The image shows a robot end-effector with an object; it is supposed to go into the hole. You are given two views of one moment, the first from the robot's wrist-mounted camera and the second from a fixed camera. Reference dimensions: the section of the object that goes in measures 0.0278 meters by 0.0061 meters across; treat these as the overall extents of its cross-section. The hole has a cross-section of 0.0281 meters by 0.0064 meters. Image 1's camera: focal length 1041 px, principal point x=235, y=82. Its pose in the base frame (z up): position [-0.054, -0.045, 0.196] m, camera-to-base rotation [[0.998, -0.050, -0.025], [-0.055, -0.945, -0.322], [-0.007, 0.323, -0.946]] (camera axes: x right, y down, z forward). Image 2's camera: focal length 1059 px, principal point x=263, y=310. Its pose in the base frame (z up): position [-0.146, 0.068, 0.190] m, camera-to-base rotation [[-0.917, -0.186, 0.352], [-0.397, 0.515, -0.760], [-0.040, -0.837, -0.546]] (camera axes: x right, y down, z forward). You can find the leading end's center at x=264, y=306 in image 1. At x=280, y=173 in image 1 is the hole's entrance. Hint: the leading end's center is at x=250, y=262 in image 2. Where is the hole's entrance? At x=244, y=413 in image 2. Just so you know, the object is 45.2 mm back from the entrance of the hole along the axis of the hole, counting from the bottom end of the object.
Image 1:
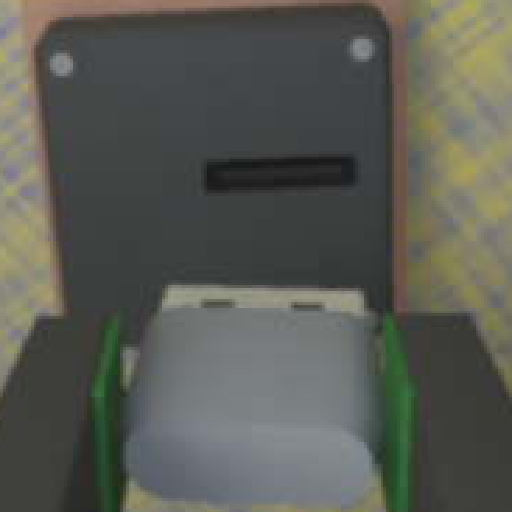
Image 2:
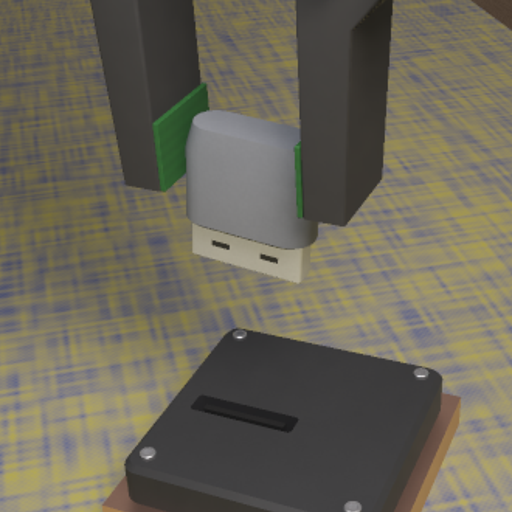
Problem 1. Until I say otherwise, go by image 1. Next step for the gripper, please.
Swing the object's back end 4 degrees right, pivoting on its leading end. Turn it 2 degrees counterclockwise, as seen from its back end. Move the object 4 mm right. Then push it straight in.

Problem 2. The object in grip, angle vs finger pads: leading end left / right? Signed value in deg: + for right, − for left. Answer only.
+4

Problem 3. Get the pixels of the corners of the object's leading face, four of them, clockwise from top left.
x=166, y=284, x=363, y=290, x=362, y=328, x=168, y=322

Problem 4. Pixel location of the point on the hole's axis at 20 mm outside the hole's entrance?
x=284, y=223

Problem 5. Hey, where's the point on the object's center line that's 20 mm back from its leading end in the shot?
x=255, y=391

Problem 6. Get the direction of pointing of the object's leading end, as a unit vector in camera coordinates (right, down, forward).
[0.08, -0.33, 0.94]

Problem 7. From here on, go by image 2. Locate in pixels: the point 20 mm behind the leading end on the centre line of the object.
x=252, y=185

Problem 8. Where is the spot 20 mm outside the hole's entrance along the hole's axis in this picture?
x=239, y=349

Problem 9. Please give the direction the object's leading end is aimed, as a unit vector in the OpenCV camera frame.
[-0.03, 0.82, 0.57]

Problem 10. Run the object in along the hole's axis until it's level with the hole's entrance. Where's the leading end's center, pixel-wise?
x=258, y=415

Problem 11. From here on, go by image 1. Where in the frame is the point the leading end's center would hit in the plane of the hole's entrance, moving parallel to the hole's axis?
x=259, y=176
